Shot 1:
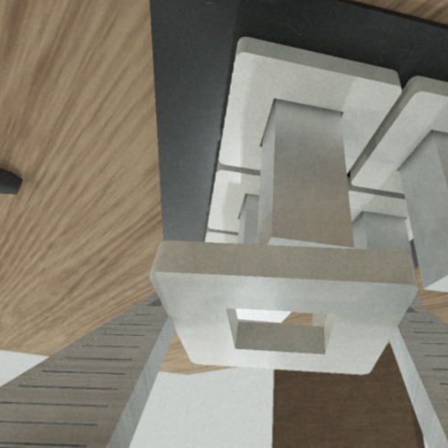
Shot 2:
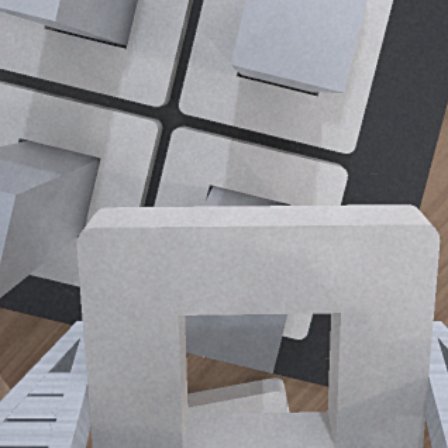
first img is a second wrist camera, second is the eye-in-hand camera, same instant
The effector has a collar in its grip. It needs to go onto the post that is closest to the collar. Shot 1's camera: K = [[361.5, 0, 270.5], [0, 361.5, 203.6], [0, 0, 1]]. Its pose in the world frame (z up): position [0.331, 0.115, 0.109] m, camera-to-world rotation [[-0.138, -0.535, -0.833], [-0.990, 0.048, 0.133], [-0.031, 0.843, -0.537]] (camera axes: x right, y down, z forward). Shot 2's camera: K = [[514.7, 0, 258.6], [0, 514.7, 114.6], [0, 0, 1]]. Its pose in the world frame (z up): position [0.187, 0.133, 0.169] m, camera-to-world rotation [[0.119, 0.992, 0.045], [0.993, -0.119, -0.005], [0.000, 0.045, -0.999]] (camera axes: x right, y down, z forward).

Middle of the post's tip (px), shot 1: (301, 259)
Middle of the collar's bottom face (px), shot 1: (281, 304)
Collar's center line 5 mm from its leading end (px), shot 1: (280, 321)
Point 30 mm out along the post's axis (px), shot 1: (302, 367)
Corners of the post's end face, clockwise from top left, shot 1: (271, 237), (354, 248), (325, 277), (255, 269)
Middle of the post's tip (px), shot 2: (230, 305)
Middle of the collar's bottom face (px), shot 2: (258, 351)
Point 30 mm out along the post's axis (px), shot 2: (219, 389)
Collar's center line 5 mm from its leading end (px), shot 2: (259, 371)
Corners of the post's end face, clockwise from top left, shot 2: (188, 237), (300, 264), (272, 373), (161, 346)
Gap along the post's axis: 14.4 mm
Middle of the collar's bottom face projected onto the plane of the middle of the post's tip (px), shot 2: (258, 316)
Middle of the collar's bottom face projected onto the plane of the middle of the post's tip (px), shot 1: (282, 256)
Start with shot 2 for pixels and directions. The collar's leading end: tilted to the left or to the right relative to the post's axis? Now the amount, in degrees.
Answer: 2 degrees left
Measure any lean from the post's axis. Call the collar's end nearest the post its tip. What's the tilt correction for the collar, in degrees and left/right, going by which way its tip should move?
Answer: 2° right
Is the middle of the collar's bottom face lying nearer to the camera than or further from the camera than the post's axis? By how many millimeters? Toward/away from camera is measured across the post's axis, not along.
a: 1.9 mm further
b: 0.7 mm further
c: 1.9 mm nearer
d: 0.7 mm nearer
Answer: a
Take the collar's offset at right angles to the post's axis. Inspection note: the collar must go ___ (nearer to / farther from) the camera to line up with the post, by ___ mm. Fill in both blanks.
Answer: Nearer to, 1.9 mm
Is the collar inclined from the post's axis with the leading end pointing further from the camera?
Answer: No
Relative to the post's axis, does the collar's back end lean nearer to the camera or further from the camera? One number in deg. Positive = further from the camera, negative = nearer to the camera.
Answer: 9
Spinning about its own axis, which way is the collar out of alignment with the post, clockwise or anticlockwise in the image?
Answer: It's out anticlockwise.
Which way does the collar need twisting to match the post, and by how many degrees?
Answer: Clockwise, 14°
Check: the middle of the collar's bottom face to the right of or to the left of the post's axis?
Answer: Right
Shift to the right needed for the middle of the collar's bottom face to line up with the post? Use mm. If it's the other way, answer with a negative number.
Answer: -5.9
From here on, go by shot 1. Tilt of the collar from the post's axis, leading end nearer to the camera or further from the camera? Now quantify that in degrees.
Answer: 10 degrees further
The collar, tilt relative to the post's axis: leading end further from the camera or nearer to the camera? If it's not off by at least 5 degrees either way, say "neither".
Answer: Further
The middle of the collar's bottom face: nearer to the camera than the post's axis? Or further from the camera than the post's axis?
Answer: Nearer
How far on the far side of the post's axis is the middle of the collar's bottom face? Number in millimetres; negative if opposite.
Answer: -2.5
